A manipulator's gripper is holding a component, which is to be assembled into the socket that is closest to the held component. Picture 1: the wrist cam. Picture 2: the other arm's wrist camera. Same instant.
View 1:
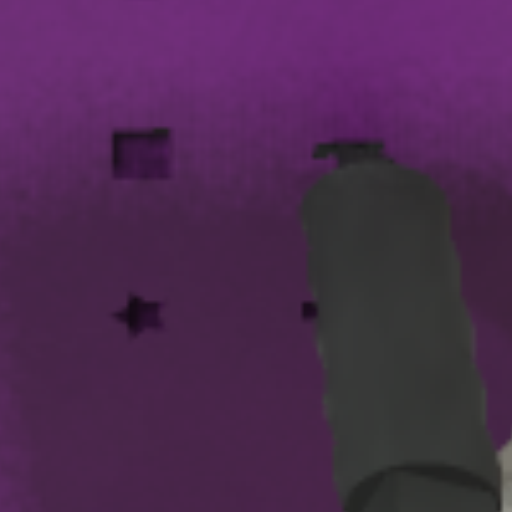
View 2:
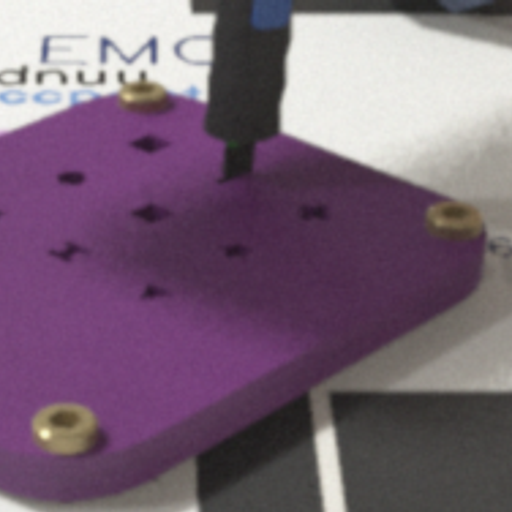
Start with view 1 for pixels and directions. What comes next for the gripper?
Swing the component's back end 5° toward the camera, pivoting on its tip. Twist it 21° counterclockwise, as seen from its back end. Shift the component 0.001 m left. Then slide it straight in.
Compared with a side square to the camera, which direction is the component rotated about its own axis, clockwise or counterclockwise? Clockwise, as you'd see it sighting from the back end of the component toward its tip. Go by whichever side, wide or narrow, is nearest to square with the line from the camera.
Clockwise
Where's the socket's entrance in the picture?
x=348, y=149
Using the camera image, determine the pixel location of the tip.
x=364, y=153
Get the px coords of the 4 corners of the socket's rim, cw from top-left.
x=314, y=142, x=383, y=140, x=382, y=156, x=313, y=157
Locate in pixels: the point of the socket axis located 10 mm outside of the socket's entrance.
x=365, y=251
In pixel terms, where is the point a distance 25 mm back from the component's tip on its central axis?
x=415, y=461
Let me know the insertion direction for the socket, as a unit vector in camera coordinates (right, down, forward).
[0.01, -0.70, 0.71]
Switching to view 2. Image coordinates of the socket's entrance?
x=229, y=177
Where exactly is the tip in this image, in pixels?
x=237, y=173
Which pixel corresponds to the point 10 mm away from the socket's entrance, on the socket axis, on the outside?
x=232, y=88
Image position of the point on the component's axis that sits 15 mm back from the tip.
x=251, y=41
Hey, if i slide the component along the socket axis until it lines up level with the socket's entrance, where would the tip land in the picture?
x=237, y=175
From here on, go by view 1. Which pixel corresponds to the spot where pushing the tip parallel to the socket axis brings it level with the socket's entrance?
x=364, y=151
